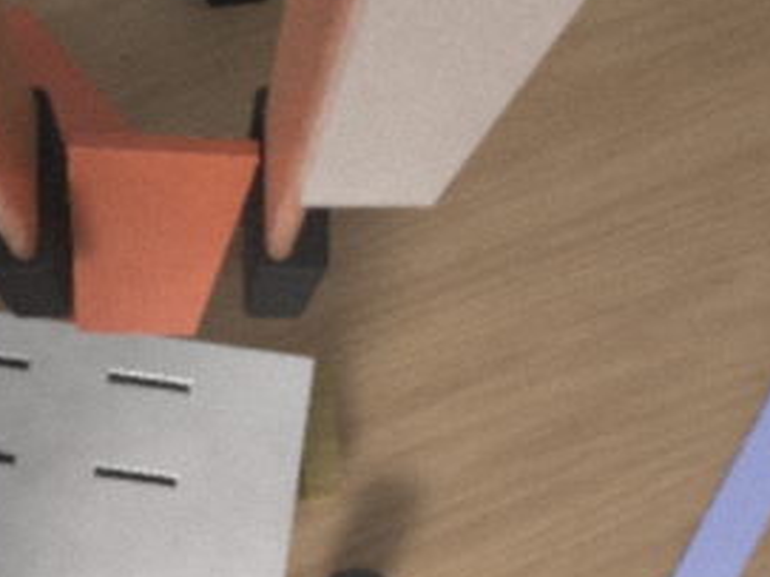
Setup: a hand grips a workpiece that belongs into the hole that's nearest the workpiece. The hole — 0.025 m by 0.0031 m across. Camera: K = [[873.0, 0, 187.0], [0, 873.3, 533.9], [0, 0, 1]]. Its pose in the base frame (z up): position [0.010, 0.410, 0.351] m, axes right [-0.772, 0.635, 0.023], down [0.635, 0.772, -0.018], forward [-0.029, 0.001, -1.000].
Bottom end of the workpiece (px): (135, 328)
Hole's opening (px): (148, 382)
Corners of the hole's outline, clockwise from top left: (108, 371), (190, 382), (188, 392), (106, 381)
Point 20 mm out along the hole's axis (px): (147, 368)
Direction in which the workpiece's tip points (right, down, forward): [-0.11, 0.08, 0.99]
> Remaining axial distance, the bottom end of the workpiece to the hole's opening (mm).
Hard to tell from nearly end-on: probably 57 to 85 mm. A side view would settle it.
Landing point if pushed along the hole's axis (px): (145, 395)
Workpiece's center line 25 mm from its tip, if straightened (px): (131, 294)
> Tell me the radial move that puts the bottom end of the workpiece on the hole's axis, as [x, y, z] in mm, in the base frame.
[-3.3, -2.5, 0.0]
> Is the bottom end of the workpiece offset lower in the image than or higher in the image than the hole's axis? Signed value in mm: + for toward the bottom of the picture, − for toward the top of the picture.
+4
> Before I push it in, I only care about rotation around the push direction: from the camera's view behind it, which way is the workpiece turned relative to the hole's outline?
Counterclockwise
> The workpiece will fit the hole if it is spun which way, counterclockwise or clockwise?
clockwise
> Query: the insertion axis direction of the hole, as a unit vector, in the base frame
[0.00, 0.00, -1.00]
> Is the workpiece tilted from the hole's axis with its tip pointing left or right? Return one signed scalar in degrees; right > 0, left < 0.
-5
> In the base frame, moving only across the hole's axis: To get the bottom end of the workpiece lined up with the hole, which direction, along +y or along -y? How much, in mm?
3 mm -y
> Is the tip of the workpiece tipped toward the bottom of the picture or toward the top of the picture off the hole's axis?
Down
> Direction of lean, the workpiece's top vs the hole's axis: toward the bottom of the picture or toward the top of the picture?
Up
